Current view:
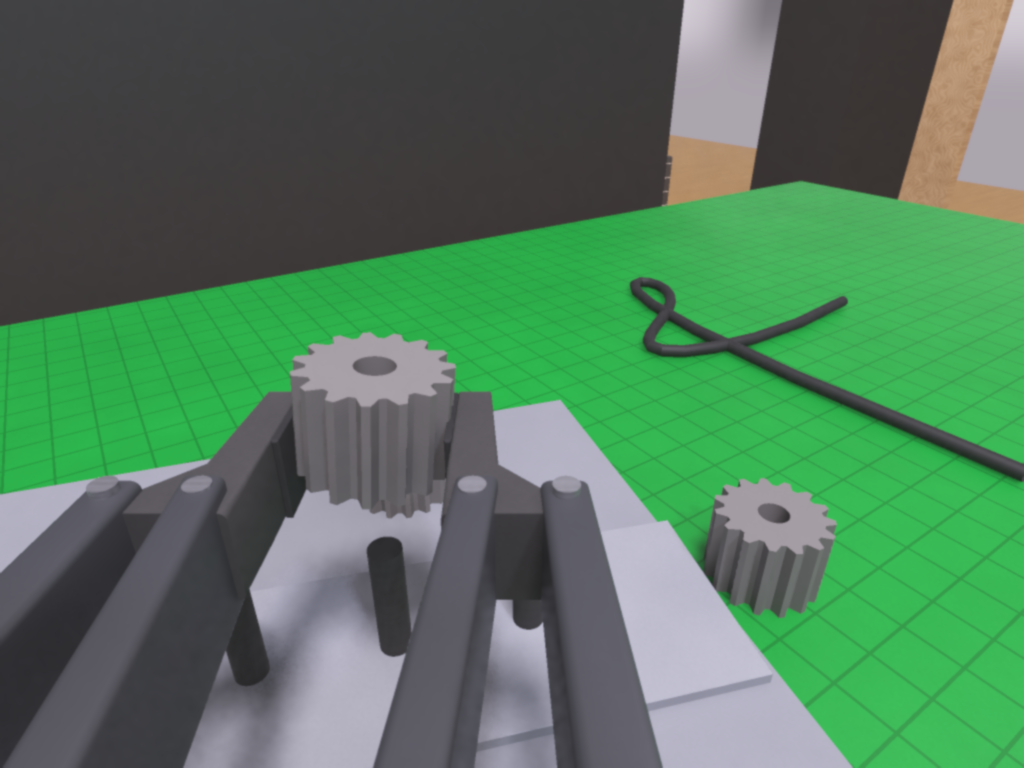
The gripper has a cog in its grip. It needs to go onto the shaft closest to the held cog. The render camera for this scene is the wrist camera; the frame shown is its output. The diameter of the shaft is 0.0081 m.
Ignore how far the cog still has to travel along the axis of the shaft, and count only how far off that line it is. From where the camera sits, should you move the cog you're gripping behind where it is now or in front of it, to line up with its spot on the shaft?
In front
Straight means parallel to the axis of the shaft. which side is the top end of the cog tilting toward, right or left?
right
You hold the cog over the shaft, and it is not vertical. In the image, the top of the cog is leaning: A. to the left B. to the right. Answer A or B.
B
